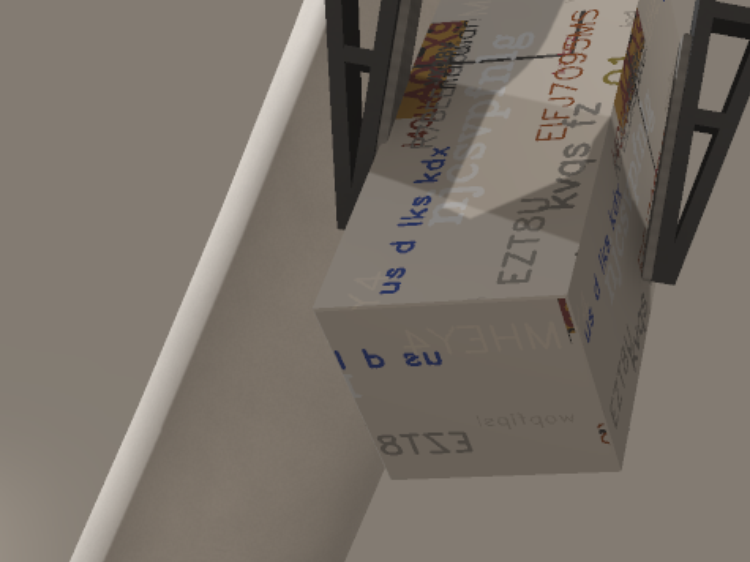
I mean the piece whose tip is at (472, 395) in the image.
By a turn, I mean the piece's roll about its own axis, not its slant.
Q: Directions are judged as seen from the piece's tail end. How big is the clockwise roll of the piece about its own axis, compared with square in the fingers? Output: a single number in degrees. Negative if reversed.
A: 19.4
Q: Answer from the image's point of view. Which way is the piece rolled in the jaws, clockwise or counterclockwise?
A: Counterclockwise
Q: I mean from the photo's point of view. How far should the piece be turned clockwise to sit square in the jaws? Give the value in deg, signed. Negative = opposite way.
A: 19.4
